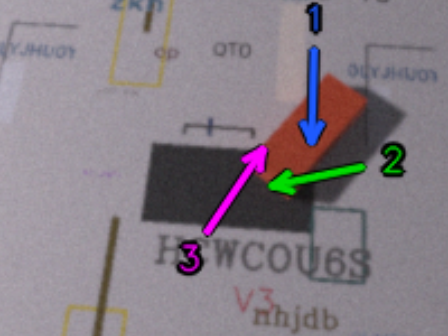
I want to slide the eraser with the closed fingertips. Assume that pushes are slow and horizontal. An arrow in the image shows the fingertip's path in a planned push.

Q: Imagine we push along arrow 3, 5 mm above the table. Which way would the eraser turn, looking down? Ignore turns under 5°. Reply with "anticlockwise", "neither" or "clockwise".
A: clockwise
